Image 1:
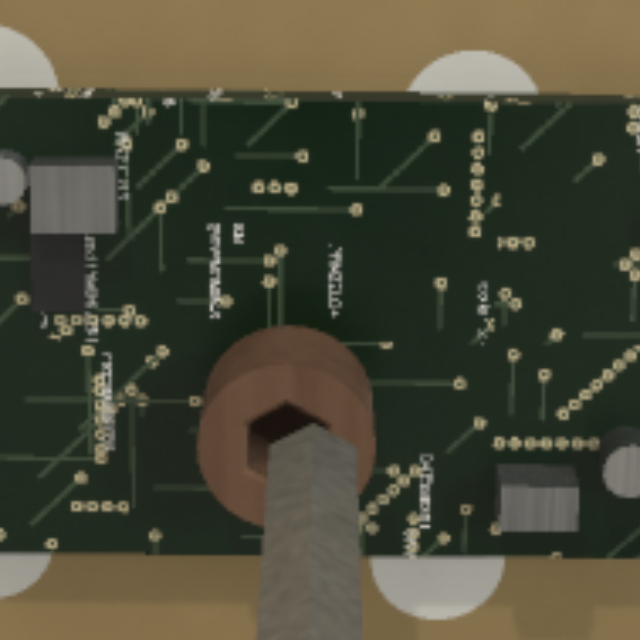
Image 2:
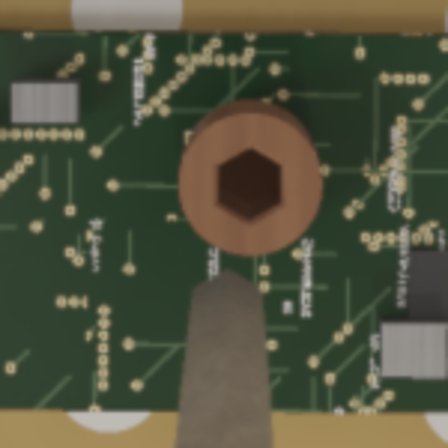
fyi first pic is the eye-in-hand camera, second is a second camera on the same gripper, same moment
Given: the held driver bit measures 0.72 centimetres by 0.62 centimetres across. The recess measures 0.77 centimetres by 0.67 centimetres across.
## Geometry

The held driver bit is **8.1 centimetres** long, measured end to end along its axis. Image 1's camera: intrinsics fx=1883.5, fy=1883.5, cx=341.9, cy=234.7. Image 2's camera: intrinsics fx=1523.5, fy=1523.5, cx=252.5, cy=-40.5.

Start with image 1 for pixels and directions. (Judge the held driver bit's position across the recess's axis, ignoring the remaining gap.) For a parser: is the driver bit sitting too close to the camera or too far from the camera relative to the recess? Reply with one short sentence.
It is too close to the camera.
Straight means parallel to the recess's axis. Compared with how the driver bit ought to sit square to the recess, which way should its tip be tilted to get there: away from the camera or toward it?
Away from the camera
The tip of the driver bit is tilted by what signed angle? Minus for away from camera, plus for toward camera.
+2°
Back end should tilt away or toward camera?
toward
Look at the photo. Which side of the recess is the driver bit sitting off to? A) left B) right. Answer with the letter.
B
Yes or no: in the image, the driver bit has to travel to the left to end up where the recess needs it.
Yes
